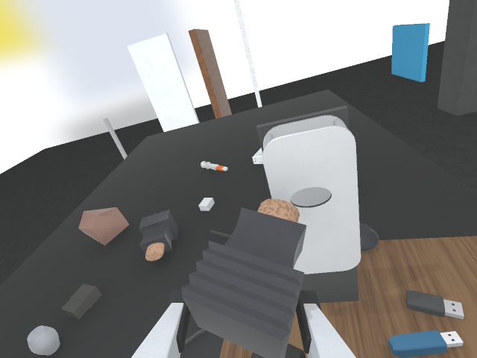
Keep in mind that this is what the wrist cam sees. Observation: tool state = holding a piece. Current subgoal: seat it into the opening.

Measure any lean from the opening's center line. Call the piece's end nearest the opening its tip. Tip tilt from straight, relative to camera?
9° toward the camera.
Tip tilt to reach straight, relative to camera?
9° away from the camera.
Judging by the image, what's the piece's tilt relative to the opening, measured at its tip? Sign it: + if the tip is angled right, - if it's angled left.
19°
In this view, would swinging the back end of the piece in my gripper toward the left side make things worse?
Yes
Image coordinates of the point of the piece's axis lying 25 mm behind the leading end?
(268, 238)
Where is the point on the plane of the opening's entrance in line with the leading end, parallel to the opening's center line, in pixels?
(280, 200)
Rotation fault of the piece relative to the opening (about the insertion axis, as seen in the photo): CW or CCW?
CW
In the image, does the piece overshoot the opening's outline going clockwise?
Yes.
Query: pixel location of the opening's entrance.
(310, 197)
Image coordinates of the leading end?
(280, 206)
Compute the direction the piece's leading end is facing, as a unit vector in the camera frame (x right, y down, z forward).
[0.39, -0.65, 0.65]
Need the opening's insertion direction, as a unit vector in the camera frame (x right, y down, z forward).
[0.11, -0.51, 0.85]
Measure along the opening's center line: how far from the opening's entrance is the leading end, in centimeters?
0.6 cm
